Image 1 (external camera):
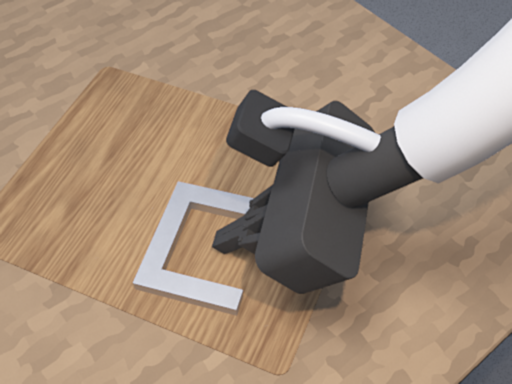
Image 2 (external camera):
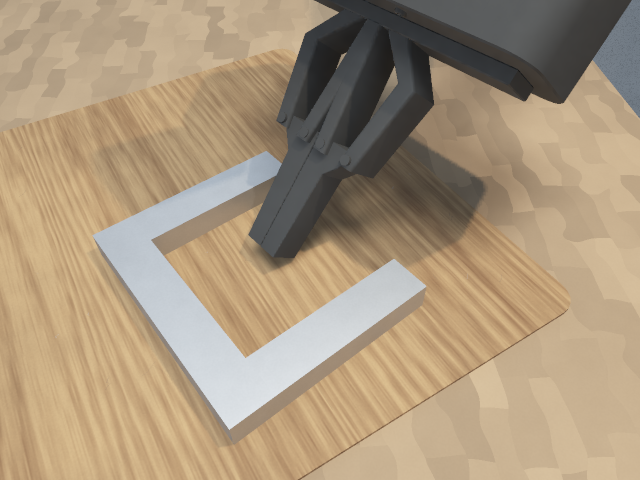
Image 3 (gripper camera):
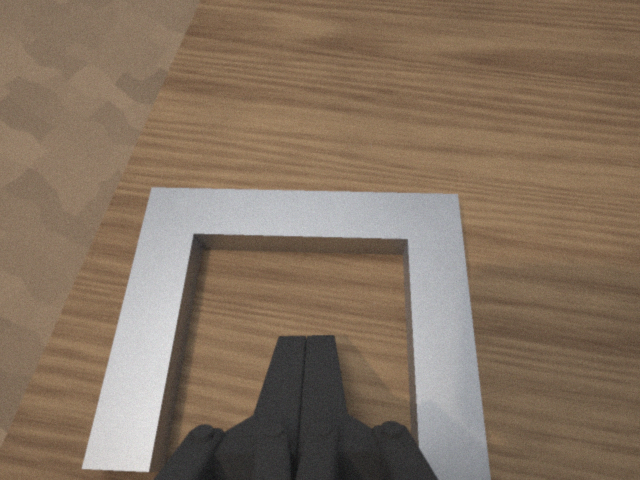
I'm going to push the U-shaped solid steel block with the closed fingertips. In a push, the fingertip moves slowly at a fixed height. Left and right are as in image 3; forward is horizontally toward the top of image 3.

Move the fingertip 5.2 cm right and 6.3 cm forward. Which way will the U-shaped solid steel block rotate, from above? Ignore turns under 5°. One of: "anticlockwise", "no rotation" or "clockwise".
anticlockwise

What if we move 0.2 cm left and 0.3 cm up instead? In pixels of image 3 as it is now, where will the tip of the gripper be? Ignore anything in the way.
(299, 355)

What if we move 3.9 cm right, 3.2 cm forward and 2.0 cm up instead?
(424, 243)

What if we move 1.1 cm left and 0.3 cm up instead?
(272, 356)
